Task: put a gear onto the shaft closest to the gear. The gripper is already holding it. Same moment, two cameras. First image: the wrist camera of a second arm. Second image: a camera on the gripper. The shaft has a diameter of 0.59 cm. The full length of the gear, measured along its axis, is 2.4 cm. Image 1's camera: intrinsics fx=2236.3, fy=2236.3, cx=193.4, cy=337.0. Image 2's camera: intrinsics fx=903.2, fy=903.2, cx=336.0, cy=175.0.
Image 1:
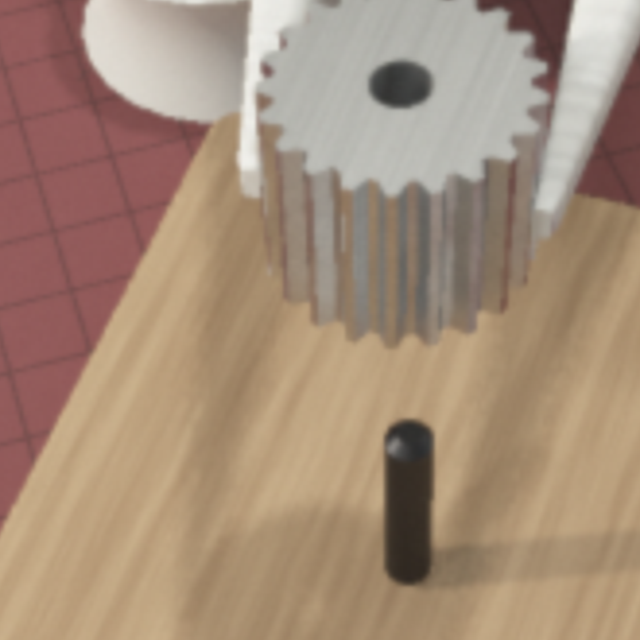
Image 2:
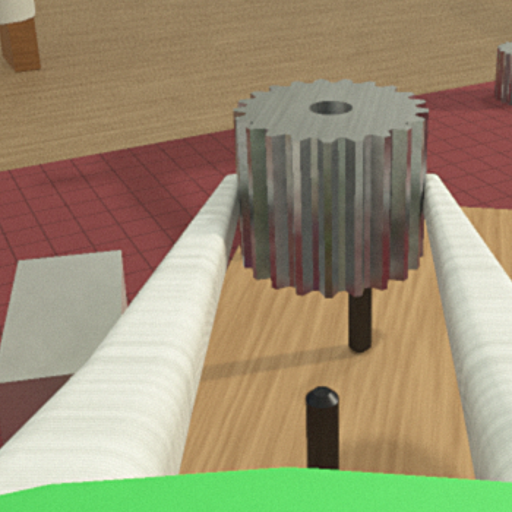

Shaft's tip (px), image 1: [409, 433]
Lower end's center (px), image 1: [399, 240]
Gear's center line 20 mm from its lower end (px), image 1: [400, 111]
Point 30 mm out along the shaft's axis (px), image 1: [411, 269]
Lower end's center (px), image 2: [332, 251]
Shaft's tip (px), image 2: [322, 391]
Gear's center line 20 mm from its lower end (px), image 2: [331, 131]
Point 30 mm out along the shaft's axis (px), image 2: [319, 237]
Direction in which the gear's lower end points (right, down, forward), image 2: [0.01, 0.92, 0.39]
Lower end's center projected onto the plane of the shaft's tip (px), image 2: [333, 405]
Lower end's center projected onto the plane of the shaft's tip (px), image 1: [398, 403]

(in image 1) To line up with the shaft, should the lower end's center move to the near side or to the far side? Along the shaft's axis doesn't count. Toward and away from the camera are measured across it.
Near side

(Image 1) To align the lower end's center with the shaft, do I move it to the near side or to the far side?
Near side

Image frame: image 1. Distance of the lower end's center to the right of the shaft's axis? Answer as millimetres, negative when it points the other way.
-1.2

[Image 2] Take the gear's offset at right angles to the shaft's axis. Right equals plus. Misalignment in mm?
1.9 mm

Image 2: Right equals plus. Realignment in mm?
-1.9 mm
